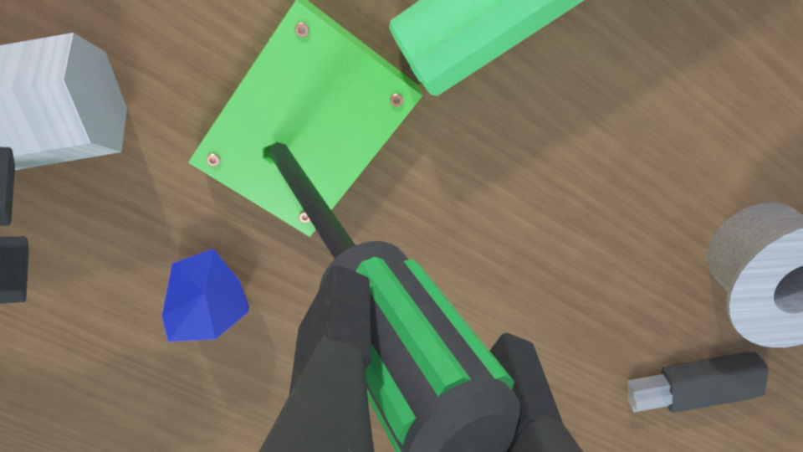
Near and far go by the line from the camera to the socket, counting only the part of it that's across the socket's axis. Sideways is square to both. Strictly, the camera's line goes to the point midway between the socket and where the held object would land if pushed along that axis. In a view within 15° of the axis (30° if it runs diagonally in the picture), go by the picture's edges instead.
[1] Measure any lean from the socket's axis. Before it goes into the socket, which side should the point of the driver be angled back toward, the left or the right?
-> It should be angled back toward the right.

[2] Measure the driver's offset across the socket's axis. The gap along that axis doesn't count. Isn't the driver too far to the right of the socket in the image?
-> Yes

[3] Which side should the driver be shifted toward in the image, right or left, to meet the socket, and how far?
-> Left, 1 mm

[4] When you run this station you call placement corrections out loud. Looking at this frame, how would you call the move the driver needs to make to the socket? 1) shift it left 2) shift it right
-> 1

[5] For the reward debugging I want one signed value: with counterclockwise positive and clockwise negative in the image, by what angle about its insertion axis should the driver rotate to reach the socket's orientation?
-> -10°

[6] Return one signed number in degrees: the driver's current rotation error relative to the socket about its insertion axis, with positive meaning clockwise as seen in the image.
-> -10

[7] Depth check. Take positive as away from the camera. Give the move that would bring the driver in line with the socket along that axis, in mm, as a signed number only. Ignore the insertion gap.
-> +3

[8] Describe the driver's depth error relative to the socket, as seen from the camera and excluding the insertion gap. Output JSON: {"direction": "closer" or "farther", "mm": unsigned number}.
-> {"direction": "closer", "mm": 3}
